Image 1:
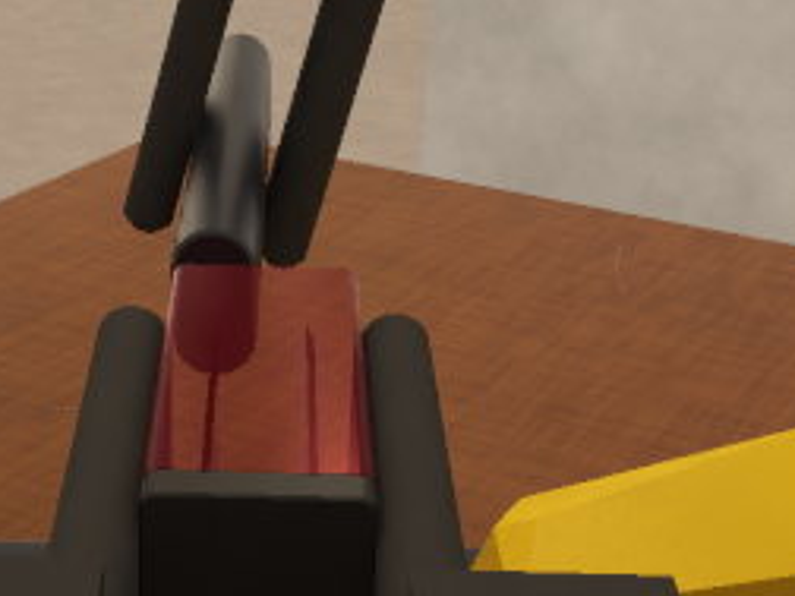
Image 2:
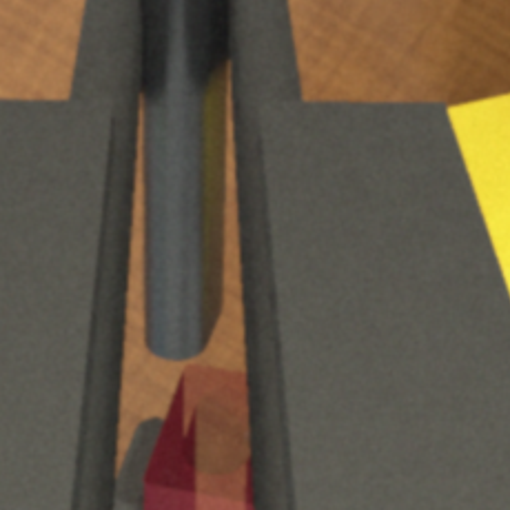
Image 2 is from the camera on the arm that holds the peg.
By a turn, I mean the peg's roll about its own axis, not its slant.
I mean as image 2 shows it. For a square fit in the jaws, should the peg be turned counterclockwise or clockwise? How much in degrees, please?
counterclockwise, 16 degrees
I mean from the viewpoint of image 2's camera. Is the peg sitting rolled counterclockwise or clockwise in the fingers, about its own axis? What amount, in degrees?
clockwise, 16 degrees
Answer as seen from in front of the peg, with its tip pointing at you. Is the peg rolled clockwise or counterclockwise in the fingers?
counterclockwise
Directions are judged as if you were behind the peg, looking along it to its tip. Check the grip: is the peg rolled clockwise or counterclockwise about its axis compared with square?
clockwise
